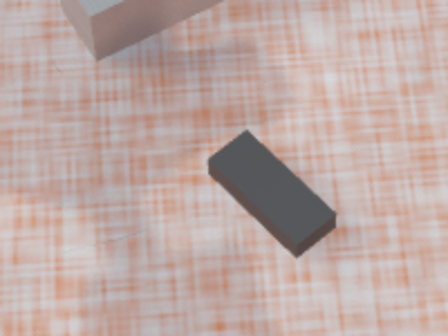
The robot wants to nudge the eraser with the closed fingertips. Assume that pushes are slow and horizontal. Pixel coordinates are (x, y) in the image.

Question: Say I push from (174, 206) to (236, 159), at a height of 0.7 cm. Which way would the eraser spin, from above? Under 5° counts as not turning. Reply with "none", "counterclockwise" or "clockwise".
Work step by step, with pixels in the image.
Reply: In the image, it goes mostly right.
The center of mass is at (271, 193).
The push's line passes above the center of mass.
Pushing right, above the center of mass, turns it clockwise.
Answer: clockwise
